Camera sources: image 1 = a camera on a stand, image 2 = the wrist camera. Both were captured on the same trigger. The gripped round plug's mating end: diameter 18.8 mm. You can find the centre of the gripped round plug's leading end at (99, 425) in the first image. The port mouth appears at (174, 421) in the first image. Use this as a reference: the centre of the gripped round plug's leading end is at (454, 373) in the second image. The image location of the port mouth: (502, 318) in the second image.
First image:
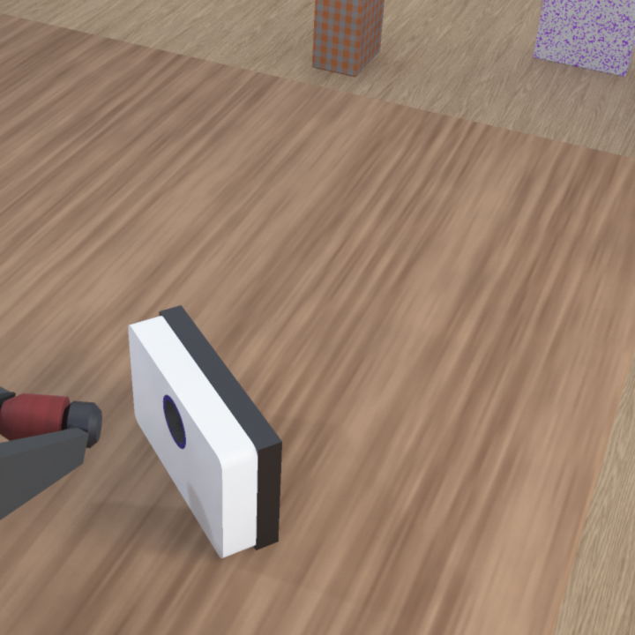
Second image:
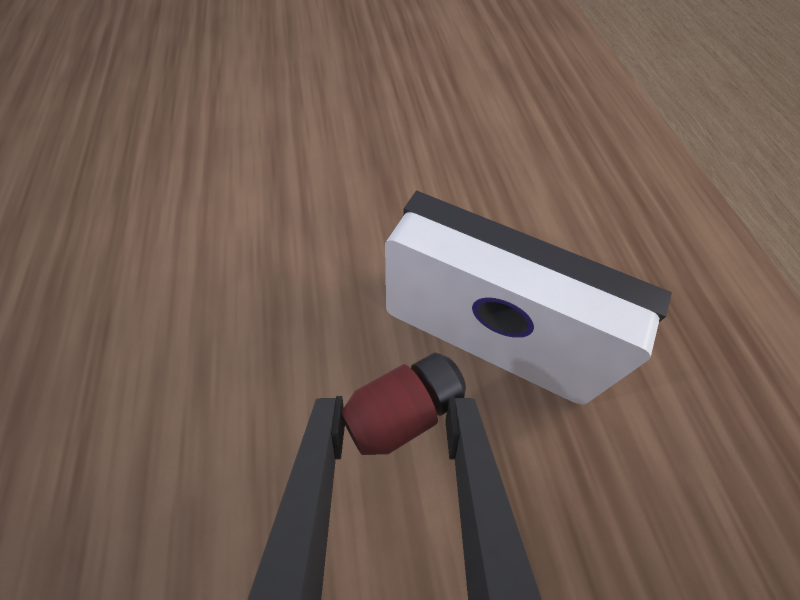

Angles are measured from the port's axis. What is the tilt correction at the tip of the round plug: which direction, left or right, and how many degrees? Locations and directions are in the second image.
Left, 31°
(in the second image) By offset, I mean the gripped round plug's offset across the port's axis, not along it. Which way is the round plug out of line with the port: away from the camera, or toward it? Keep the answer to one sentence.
It is out of line toward the camera.
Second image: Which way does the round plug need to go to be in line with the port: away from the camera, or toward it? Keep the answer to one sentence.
It needs to go away from the camera.
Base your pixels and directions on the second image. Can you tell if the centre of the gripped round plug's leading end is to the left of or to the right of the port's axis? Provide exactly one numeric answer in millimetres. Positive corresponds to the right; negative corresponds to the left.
-6.9
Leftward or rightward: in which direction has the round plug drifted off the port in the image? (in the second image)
Leftward
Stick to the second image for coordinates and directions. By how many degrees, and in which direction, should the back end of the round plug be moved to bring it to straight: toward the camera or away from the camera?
2°, away from the camera
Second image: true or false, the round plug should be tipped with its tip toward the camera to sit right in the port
true
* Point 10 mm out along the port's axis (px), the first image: (152, 429)
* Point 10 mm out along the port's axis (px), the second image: (492, 339)
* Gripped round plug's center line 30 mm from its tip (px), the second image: (375, 419)
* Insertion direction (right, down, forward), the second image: [0.46, -0.76, 0.45]
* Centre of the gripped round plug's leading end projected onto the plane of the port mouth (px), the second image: (487, 304)
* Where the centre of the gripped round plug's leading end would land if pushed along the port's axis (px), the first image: (167, 403)
